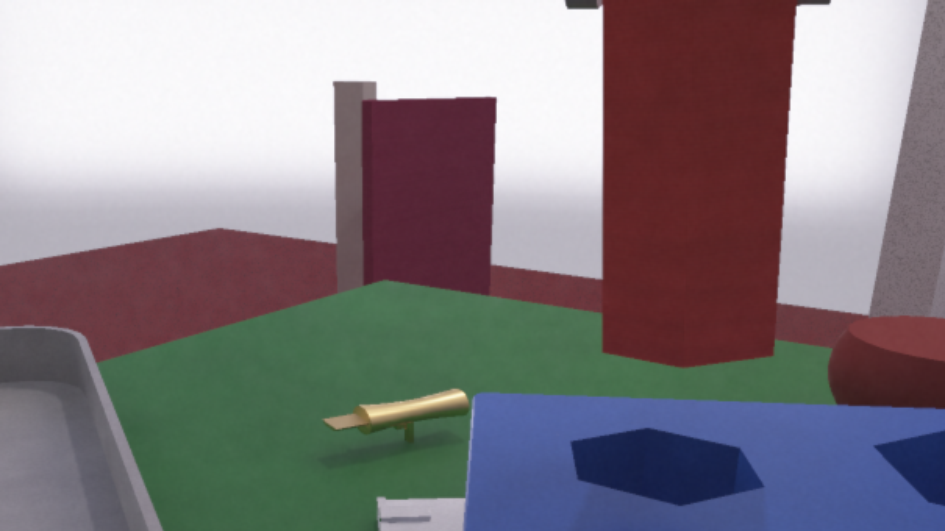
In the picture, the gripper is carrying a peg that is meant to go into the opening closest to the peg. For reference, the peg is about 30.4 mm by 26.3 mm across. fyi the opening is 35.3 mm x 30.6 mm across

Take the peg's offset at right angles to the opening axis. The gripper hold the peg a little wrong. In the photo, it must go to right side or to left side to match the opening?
Left side
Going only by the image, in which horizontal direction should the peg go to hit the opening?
Leftward
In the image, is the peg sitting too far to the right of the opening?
Yes
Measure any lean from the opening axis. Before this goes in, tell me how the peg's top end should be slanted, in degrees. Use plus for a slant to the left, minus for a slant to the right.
-5°
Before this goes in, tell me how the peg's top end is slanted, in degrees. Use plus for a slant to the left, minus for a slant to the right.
+5°
